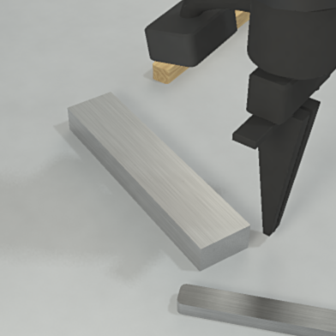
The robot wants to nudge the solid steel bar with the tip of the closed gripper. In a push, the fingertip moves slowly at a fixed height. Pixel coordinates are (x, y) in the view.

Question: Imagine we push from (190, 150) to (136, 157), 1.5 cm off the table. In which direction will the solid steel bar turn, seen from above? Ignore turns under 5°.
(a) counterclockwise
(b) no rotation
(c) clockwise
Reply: a
